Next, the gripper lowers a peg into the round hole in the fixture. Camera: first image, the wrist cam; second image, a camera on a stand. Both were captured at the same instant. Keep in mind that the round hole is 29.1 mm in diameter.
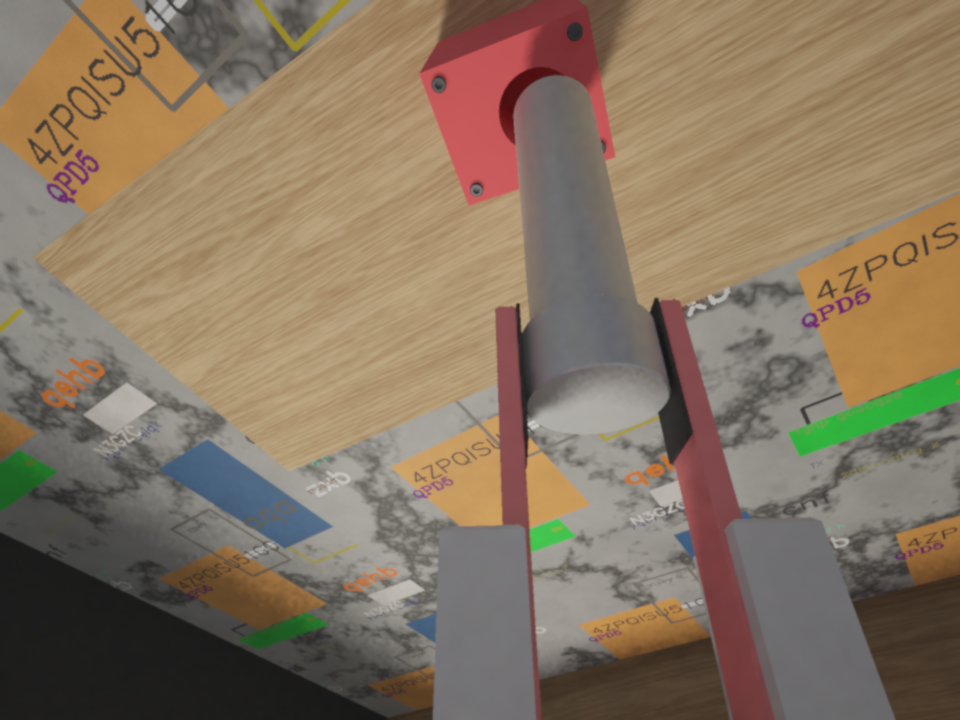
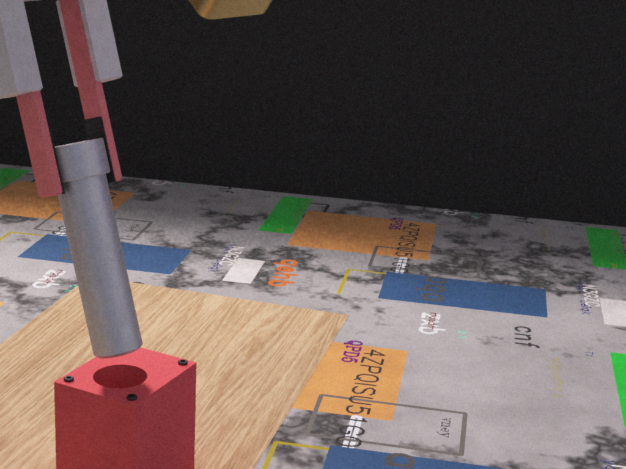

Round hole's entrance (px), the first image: [538, 111]
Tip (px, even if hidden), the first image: [552, 111]
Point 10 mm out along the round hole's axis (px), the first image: [539, 118]
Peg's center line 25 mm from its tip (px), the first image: [559, 157]
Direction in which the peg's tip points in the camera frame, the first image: [-0.01, -0.83, 0.56]
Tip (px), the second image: [118, 352]
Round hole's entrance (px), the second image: [120, 376]
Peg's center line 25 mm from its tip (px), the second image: [108, 306]
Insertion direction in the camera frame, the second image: [-0.05, 0.95, 0.32]
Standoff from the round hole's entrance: 16.7 mm
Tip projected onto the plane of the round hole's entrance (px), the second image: [119, 380]
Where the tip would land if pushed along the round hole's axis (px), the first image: [548, 100]
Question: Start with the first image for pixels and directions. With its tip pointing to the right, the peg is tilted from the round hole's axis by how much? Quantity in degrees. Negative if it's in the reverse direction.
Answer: -2
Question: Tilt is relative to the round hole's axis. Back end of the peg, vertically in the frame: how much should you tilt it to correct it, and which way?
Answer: 18°, up
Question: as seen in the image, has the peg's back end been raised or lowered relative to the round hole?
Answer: it's been lowered.
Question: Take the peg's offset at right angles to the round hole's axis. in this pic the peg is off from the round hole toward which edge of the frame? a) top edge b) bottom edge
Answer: a
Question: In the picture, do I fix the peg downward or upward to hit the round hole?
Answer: Fix it downward in the picture.
